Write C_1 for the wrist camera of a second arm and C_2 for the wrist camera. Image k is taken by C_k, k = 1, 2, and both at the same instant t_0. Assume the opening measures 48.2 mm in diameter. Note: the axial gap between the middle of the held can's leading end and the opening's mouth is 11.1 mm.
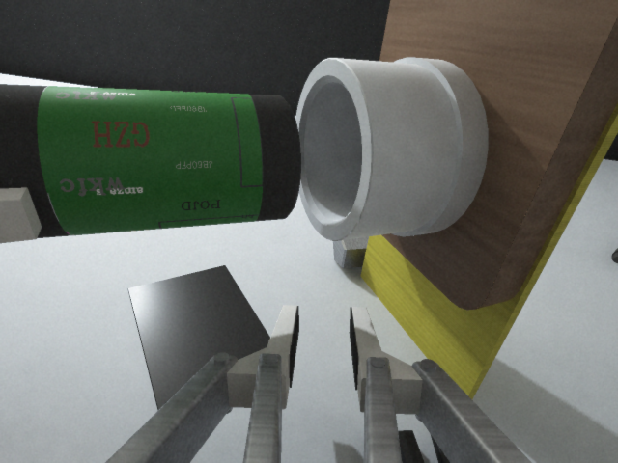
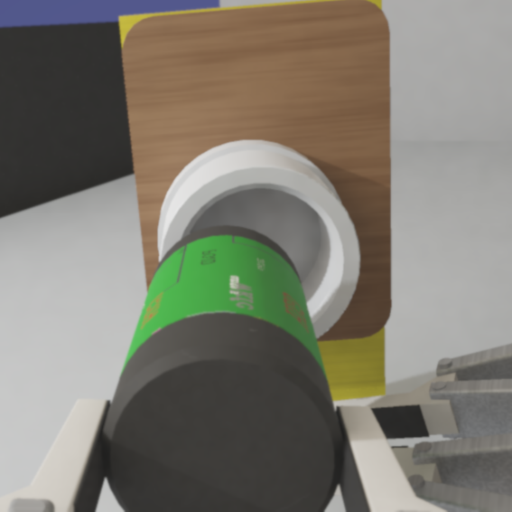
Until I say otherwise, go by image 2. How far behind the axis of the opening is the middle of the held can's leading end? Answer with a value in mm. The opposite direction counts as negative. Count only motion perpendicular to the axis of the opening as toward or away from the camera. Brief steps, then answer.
Image 2: leading end at [226, 296], opening at [259, 265]
Image 1: leading end at [283, 159], opening at [324, 154]
Let g be the gap along the axis, d the offset away from image 2's camera, and s the offset to the right in image 2
s ≈ -12.0 mm
In image 2 it looks 6.3 mm out along the axis: 0.31 g + 0.95 d + 0.08 s = 6.3
In image 1 it looks 15.4 mm out along the axis: 0.9 g + 0.1 d - 0.42 s = 15.4
Solving: g = 11.1 mm, d = 4.0 mm
Answer: 4.0

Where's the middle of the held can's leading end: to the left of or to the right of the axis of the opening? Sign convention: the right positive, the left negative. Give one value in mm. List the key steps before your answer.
Leading end at [226, 296], opening at [259, 265]
Gap along the axis ≈ 11.1 mm
Pushed straight in, it lands at [224, 284]
Its miss has a component of 38.2 px to the left
Scale that way ≈ 3.2 px/mm
Offset = 38.2 / 3.2 = 11.9 mm
Answer: -11.9

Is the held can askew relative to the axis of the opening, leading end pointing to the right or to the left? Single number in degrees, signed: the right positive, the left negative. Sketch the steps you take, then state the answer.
Leading end at [226, 296]
50 mm back along its center line: [223, 370]
If it were straight, that would be at [234, 370]
The difference has a component of 10.8 px to the left
At about 4.26 px/mm, that's 10.8 / 4.26 = 2.5 mm
Its rear end leans asin(2.5 / 50) = 3° that way, so its leading end points to the right
Answer: 3

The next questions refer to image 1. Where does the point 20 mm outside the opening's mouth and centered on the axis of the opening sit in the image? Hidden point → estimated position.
[270, 156]

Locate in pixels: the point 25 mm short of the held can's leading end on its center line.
[216, 160]

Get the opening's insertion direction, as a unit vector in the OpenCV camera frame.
[0.92, -0.11, 0.37]

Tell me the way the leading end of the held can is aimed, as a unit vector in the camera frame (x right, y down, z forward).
[0.94, -0.09, 0.33]

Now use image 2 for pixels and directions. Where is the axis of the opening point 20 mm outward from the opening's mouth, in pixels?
[265, 286]

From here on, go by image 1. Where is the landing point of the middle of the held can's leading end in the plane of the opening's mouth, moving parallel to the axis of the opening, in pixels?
[310, 158]

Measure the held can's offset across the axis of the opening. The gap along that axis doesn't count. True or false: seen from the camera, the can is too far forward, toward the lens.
False

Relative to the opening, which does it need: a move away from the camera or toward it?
toward

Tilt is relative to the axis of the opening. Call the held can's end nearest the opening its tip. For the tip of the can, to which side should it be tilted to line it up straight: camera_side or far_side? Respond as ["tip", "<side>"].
["tip", "far_side"]
